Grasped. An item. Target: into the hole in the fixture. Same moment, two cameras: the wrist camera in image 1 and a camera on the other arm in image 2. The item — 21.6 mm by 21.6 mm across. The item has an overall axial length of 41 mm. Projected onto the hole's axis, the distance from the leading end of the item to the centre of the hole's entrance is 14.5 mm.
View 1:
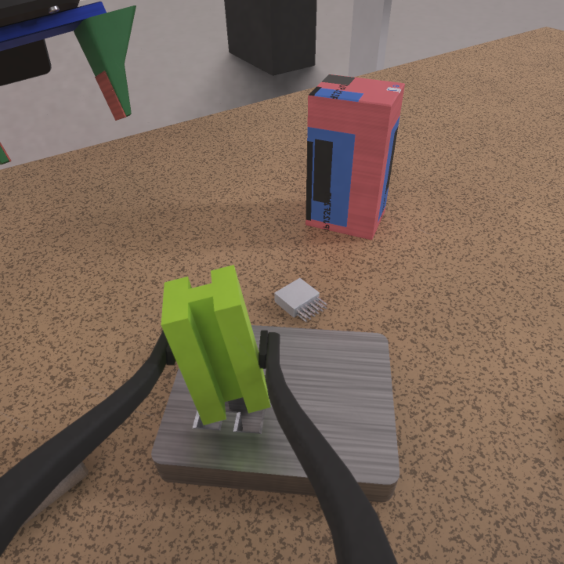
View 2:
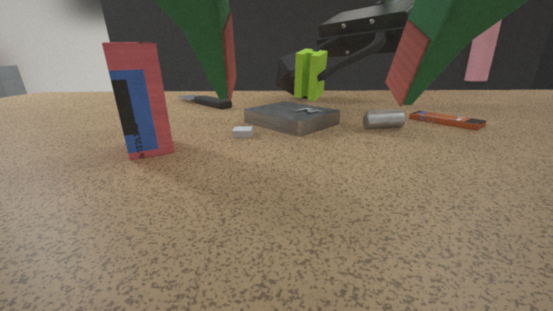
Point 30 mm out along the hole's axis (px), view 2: (307, 79)
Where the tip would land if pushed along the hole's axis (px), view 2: (308, 109)
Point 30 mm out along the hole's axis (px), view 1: (224, 347)
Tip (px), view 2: (308, 95)
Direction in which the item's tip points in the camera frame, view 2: [0.00, 0.83, 0.56]
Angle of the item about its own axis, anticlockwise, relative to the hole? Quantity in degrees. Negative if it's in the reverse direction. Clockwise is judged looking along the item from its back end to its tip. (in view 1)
17
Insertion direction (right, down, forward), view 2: [0.02, 0.93, 0.36]
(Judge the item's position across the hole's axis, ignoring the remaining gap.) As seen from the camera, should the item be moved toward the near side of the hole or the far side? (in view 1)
far
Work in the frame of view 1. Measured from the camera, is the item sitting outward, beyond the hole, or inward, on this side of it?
Inward
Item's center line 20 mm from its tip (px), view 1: (218, 346)
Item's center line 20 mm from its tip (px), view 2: (310, 75)
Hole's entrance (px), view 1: (233, 400)
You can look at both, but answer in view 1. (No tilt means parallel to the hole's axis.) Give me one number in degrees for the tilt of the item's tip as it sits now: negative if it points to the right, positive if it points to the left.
-7°
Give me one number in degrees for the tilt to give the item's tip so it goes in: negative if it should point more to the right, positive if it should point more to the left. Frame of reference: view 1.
+7°
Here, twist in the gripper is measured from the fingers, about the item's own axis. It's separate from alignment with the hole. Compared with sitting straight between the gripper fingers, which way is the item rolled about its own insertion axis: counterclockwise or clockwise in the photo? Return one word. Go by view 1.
counterclockwise
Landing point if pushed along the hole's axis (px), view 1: (238, 415)
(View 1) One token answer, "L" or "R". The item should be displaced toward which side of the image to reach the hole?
L
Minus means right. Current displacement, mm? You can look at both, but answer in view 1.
-1 mm
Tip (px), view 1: (234, 391)
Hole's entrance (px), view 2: (307, 111)
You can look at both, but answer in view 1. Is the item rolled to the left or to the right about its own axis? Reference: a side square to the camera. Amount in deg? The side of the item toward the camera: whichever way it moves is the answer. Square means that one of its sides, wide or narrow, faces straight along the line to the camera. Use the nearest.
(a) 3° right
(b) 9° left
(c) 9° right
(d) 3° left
b
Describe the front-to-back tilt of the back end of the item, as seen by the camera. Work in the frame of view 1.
Leaning away from the camera
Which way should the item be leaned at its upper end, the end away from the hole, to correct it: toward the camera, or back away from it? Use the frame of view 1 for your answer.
Toward the camera
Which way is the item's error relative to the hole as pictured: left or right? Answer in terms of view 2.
Right
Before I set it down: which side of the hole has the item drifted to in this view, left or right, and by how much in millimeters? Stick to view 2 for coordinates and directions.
Right, 1 millimeter
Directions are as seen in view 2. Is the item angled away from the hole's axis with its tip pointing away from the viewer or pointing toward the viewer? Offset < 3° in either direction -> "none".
Away
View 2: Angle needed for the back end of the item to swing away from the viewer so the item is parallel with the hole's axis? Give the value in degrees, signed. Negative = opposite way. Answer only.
13
